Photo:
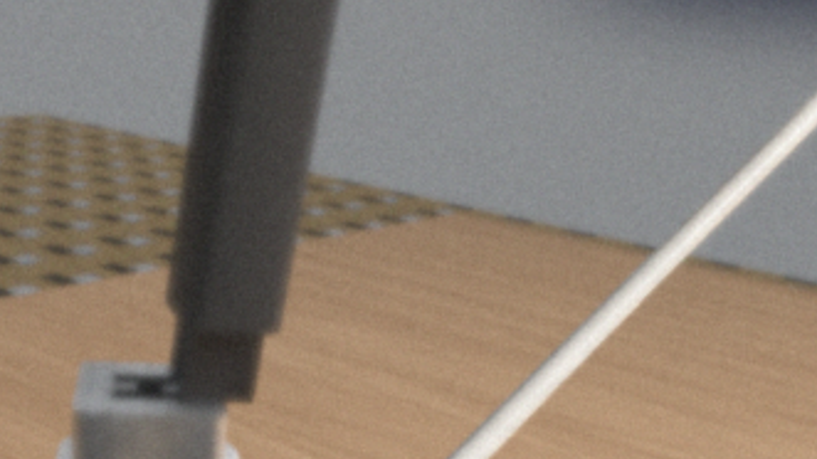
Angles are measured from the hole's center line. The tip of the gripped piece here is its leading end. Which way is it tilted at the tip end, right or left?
left

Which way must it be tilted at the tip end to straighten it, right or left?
right

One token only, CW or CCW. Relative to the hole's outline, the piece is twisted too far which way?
CCW

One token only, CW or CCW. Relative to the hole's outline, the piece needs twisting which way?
CW

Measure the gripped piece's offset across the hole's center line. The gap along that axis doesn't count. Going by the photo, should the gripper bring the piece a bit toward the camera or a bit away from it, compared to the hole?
A bit away from the camera, 1.6 mm.

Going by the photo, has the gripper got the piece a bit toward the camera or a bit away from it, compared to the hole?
A bit toward the camera, 1.6 mm.

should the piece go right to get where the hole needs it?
no
